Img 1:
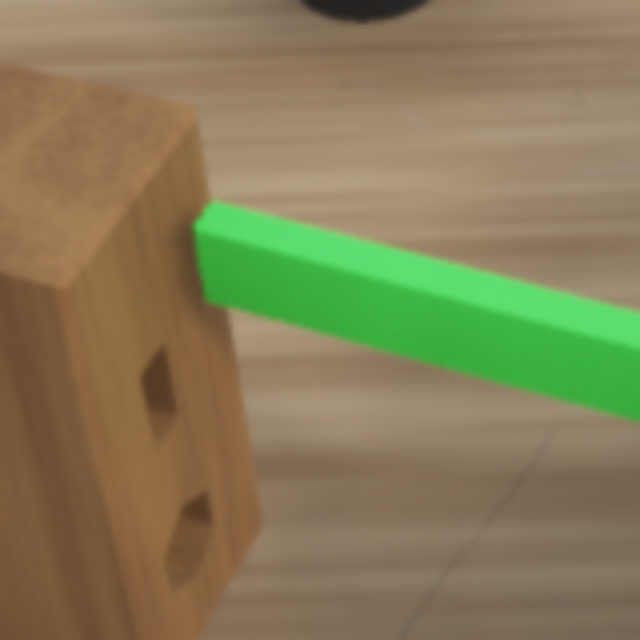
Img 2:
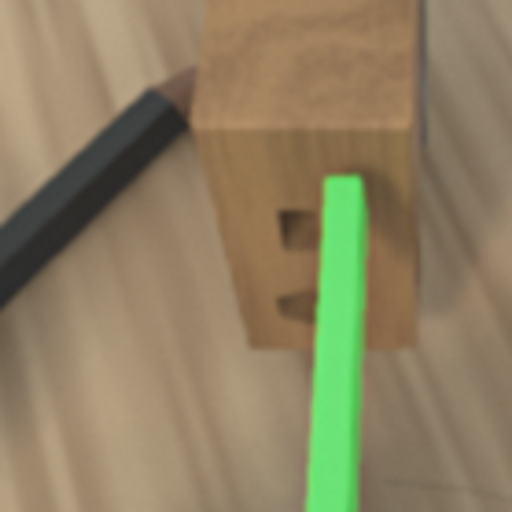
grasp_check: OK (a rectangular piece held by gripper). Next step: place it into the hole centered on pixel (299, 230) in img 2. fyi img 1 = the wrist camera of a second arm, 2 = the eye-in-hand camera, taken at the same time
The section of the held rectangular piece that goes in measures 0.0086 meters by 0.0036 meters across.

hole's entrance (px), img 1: [160, 397]
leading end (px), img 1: [204, 250]
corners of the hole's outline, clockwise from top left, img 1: [164, 340], [179, 418], [155, 453], [139, 376]
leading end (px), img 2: [347, 194]
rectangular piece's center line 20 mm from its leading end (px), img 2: [339, 369]
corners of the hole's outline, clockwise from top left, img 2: [275, 209], [315, 209], [321, 251], [283, 251]
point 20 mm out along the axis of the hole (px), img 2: [287, 393]
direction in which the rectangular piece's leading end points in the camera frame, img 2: [-0.01, -0.82, 0.57]
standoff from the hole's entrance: 2.6 mm
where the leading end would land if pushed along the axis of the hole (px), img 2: [348, 173]
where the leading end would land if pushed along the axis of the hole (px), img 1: [175, 243]
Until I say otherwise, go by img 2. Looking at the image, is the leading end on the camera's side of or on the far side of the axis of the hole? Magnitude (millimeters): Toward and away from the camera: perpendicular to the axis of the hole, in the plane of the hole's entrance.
12.7 mm to the camera's side
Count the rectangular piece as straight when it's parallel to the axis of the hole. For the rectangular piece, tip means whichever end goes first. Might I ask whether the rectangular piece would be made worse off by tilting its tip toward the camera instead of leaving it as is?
Yes
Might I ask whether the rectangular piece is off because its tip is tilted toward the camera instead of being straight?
Yes
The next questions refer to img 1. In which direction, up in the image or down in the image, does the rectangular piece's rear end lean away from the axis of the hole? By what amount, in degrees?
1 degree down
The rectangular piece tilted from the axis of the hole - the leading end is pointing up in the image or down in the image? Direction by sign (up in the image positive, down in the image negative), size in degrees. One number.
1
